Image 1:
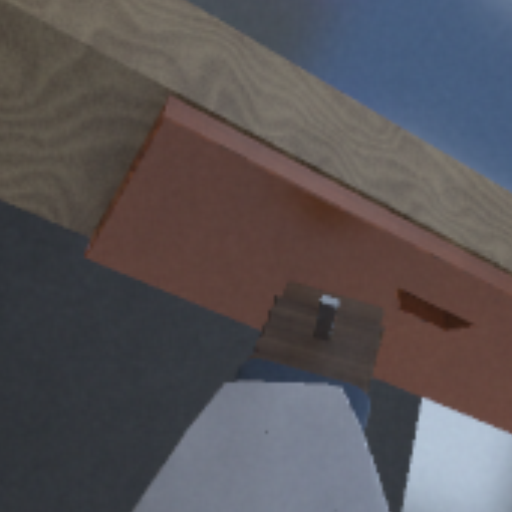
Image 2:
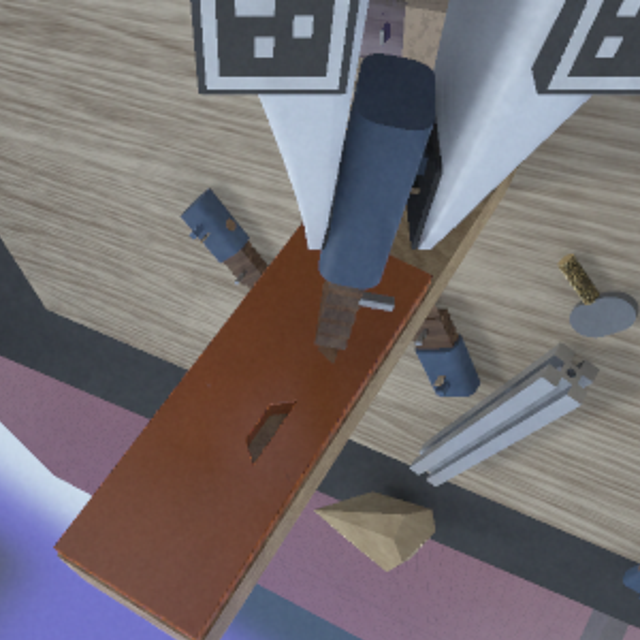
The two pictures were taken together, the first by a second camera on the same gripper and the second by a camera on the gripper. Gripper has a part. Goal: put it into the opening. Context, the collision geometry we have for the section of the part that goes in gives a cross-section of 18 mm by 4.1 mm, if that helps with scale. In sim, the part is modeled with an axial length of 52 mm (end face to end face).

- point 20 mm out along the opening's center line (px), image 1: [430, 394]

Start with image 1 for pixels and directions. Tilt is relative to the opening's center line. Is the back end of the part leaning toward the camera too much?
Yes
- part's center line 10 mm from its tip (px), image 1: [322, 340]
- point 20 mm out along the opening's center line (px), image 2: [268, 381]
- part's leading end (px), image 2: [328, 336]

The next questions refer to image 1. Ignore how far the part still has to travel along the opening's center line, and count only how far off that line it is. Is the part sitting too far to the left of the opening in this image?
Yes

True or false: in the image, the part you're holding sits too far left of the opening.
True
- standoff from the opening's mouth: 10 mm
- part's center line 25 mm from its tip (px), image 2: [354, 241]
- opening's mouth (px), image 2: [266, 426]

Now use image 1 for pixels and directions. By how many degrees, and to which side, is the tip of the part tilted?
9° to the right

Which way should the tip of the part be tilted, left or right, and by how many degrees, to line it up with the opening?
Left, 9 degrees

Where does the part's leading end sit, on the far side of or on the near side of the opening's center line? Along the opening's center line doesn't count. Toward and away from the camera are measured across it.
near side

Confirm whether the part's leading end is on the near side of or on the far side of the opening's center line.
near side
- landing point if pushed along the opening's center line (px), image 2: [323, 362]

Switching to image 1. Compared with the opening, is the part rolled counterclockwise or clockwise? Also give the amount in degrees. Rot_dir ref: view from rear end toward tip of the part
counterclockwise, 23°

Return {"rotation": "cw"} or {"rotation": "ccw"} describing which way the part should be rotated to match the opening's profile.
{"rotation": "cw"}
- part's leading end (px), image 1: [335, 301]
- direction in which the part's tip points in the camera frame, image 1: [0.16, -0.73, 0.67]
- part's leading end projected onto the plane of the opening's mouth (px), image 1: [338, 259]
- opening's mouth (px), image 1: [429, 313]

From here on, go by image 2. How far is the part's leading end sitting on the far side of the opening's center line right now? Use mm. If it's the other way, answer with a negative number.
20
